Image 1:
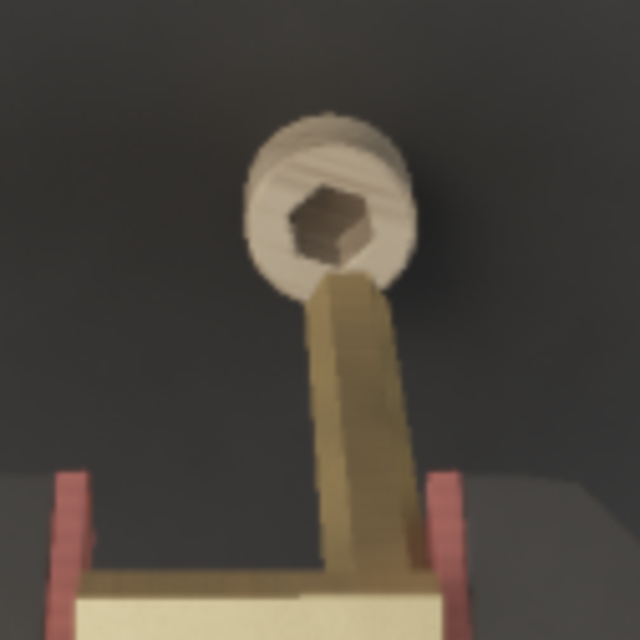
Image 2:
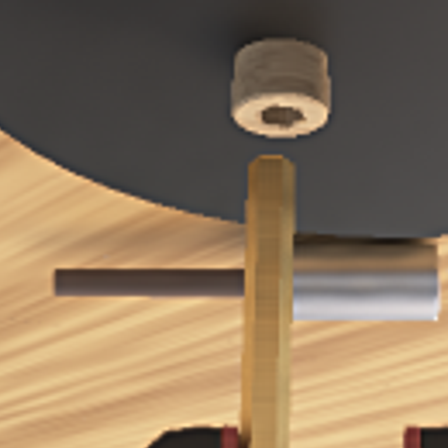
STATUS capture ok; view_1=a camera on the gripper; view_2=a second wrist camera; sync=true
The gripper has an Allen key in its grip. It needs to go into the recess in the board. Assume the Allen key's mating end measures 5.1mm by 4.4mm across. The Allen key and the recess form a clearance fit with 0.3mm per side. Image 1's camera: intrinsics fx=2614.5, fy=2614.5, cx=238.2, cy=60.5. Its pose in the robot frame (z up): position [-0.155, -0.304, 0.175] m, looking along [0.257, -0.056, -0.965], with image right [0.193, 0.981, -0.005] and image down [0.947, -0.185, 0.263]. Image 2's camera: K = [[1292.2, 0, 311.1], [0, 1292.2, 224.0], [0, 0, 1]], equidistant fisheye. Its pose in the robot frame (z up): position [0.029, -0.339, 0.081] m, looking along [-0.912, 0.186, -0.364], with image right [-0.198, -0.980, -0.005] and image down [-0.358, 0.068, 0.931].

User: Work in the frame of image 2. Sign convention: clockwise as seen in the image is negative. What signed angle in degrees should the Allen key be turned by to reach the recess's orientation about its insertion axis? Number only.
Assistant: -18
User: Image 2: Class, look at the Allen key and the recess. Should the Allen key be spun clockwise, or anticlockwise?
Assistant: clockwise
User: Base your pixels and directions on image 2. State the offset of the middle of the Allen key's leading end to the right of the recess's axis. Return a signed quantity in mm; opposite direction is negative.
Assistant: -0.8
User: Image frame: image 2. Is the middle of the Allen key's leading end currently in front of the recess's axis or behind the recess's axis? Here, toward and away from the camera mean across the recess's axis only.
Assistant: In front
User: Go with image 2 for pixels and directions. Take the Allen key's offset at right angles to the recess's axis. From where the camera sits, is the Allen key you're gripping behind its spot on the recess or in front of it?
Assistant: In front
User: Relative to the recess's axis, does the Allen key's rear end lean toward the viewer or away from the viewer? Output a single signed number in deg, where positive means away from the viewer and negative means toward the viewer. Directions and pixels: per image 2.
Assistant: -1
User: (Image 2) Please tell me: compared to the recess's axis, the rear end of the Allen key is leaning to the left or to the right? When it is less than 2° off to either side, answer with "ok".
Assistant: ok
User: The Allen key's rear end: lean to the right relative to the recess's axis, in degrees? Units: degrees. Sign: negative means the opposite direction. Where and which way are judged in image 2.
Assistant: -1
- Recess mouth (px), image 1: (331, 228)
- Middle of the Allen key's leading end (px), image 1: (346, 302)
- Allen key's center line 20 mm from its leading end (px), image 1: (362, 439)
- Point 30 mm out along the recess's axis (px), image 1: (348, 412)
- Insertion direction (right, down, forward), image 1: [0.01, -0.26, 0.96]
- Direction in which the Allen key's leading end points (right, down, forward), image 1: [0.00, -0.28, 0.96]
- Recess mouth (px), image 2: (280, 117)
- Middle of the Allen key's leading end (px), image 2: (271, 162)
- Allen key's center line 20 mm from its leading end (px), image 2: (267, 335)
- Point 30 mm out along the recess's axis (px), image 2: (276, 373)
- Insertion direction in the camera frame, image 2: [0.00, -0.93, 0.36]
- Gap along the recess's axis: 6.8 mm
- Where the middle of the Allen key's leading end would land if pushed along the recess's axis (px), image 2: (272, 107)
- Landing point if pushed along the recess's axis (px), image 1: (343, 265)
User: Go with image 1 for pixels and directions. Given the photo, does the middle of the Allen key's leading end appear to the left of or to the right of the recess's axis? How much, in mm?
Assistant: 0.5 mm right
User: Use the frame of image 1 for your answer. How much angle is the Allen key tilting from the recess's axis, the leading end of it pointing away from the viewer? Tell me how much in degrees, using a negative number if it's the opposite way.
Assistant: -1
